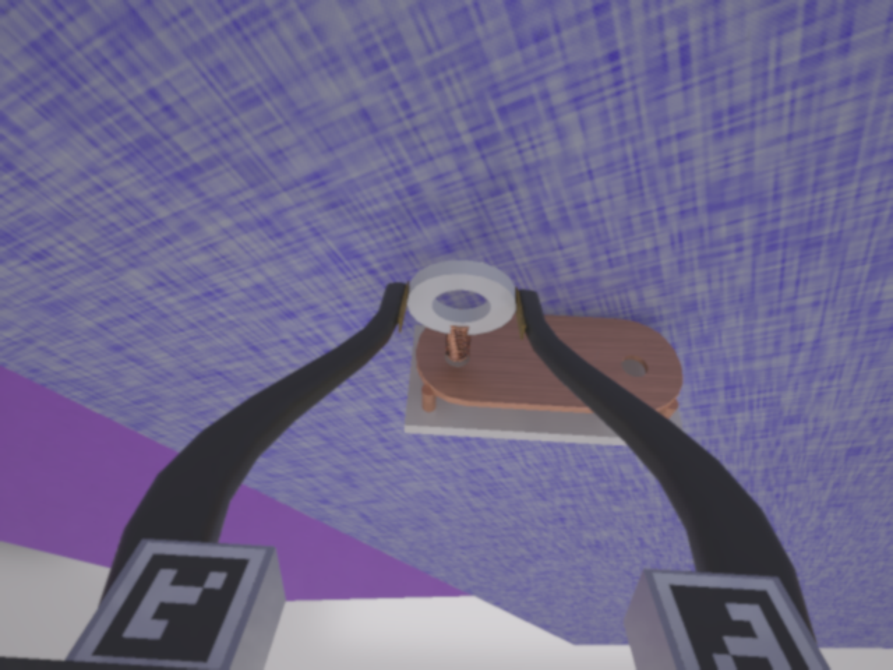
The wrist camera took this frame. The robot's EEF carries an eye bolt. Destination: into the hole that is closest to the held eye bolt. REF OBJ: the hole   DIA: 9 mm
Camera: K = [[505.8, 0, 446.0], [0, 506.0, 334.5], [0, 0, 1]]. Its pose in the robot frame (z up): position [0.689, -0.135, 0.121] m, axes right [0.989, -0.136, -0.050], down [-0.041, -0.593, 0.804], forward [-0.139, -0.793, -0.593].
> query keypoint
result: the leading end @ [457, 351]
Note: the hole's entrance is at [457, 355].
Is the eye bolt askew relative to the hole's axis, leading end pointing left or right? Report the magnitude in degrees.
0°
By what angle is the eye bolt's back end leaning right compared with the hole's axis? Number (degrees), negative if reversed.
0
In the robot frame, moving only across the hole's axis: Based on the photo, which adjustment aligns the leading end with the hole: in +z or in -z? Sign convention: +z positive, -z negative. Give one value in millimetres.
-1.8
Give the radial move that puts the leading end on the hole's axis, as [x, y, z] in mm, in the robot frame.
[0.2, 0.0, -1.8]
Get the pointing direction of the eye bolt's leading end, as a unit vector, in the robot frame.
[-0.16, -0.98, -0.10]
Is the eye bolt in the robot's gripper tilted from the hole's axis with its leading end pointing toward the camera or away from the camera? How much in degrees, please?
away, 6°
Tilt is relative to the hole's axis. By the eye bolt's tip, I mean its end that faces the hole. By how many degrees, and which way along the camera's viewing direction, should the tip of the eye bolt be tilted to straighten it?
6° toward the camera
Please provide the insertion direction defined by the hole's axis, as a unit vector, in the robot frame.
[-0.16, -0.99, 0.00]
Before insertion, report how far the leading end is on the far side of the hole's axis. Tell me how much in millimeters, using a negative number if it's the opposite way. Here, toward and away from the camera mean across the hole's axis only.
-1.8
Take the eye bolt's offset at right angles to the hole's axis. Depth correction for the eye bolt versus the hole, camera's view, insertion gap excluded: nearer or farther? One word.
farther
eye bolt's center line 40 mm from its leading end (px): [463, 279]
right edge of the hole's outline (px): [470, 356]
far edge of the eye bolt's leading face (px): [458, 341]
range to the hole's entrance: 17.4 cm
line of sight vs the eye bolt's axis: 29°
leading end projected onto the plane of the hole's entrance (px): [456, 360]
